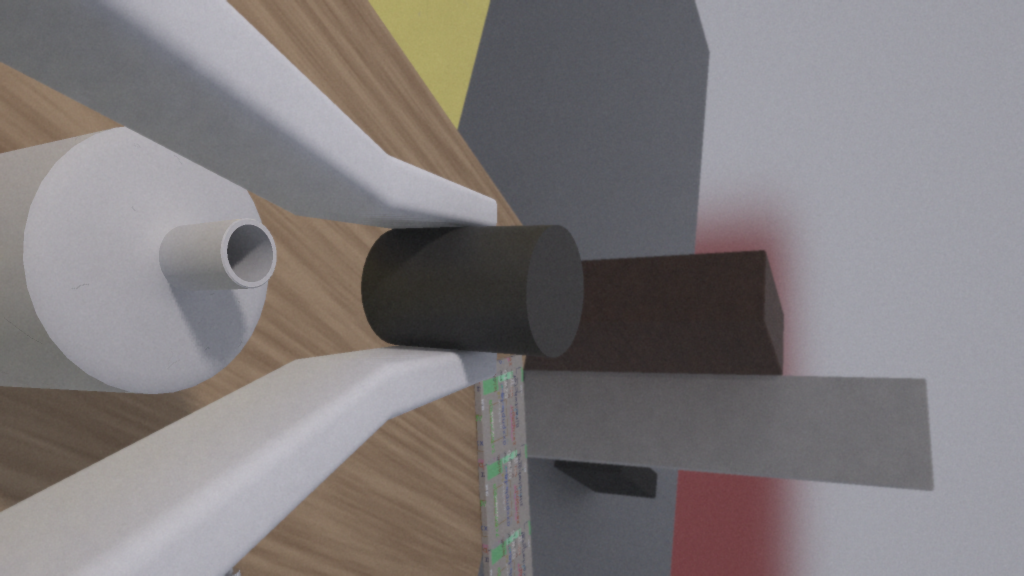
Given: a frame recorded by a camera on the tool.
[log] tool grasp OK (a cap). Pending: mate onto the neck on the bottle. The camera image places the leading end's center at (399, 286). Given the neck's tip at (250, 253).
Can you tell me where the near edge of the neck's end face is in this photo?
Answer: (221, 254)

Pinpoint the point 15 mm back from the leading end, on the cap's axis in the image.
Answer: (481, 288)

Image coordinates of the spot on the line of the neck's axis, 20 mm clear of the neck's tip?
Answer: (330, 246)

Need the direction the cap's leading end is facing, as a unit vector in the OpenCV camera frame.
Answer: [-0.87, -0.02, 0.49]

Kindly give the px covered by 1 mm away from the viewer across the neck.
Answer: 4.1

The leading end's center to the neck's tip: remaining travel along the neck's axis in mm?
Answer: 40.4 mm

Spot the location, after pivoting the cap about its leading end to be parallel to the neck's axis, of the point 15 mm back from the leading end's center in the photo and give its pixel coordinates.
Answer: (482, 282)

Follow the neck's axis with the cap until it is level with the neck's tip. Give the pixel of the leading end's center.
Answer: (218, 294)

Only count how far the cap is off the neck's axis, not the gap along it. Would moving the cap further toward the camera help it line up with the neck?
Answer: No

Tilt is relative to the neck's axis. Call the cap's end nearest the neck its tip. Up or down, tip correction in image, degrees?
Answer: Down 3°

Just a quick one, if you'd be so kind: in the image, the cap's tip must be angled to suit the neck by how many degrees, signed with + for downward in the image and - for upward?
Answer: +3°

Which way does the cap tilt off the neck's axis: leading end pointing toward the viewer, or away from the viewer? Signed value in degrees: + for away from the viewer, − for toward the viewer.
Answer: +2

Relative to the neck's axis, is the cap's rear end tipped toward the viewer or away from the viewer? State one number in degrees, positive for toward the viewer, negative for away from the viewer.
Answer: +2

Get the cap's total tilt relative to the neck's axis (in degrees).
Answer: 4

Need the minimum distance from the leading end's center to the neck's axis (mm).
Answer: 10.9
